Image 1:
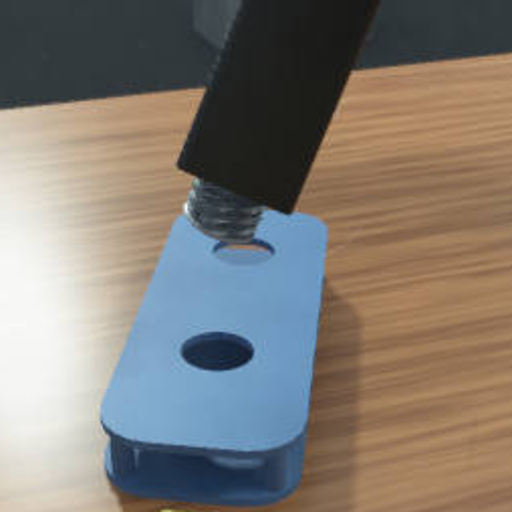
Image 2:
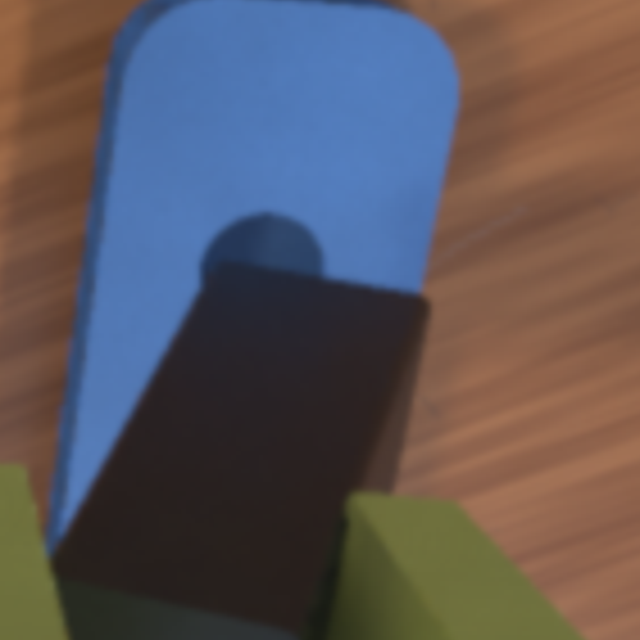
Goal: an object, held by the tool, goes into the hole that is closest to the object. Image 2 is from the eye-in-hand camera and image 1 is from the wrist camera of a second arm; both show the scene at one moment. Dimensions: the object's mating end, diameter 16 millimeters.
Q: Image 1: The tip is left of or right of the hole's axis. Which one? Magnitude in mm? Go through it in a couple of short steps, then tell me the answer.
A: Tip at (218,223), hole at (217,350)
Gap along the axis ≈ 30.3 mm
Pushed straight in, it lands at (217,351)
Its miss has a component of 0.0 px left
Scale that way ≈ 4.44 px/mm
Offset = 0.0 / 4.44 = 0.0 mm
So: 0.0 mm
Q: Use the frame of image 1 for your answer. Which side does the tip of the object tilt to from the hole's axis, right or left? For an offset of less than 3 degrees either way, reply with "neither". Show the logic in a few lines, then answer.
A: Tip at (218,223)
30 mm back along its center line: (275,82)
If it were straight, that would be at (219,69)
The difference has a component of 56.5 px right
At about 5.41 px/mm, that's 56.5 / 5.41 = 10.4 mm
Its tail end leans asin(10.4 / 30) = 20° that way, so its tip points left
So: Left
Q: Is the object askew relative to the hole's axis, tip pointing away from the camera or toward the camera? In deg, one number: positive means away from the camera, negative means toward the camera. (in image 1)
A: 2
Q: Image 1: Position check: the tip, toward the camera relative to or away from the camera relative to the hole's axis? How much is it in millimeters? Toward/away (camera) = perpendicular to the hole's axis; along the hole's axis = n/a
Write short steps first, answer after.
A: Image 1: tip at (218,223), hole at (217,350)
Image 2: tip at (316,347), hole at (261,273)
Let g be the gap along the axis, d the offset away from image 1's camera, and s the offset to the right in image 1
s ≈ 0.0 mm
In image 1 it looks 25.7 mm out along the axis: 0.85 g + 0.53 d = 25.7
In image 2 it looks 0.0 mm across the axis (right is positive): -0.58 d - 0.82 s = 0.0
Solving: g = 30.2 mm, d = 0.0 mm
So: 0.0 mm
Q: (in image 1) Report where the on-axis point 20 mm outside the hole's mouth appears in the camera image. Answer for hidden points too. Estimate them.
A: (218,269)
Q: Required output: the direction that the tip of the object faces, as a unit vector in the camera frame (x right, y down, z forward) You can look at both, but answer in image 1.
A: [-0.35, 0.69, 0.63]
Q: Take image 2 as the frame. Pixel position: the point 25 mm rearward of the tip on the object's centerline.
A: (286,414)
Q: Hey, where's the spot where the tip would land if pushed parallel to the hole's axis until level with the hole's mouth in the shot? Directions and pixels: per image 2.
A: (261,273)
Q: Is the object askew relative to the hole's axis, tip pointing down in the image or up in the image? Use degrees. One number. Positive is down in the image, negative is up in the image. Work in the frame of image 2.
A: 1
